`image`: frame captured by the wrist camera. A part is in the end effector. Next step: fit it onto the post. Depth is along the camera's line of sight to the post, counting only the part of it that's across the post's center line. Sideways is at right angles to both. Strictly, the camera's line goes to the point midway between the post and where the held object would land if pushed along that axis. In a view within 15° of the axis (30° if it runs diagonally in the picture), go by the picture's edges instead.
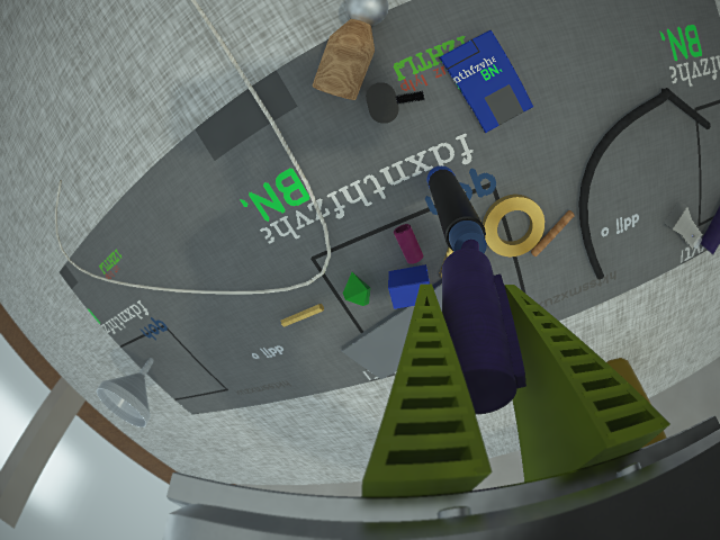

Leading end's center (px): (466, 270)
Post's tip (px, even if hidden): (473, 256)
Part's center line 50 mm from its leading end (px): (478, 386)
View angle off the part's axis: 32 degrees
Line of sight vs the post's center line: 33 degrees
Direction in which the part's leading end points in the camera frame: [0.20, -0.53, 0.82]
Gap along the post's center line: 2.2 mm
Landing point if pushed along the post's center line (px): (465, 266)

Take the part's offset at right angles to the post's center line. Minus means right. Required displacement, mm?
-4.0 mm

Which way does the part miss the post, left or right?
left

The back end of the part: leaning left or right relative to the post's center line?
Left

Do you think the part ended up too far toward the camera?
No

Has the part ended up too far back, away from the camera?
Yes
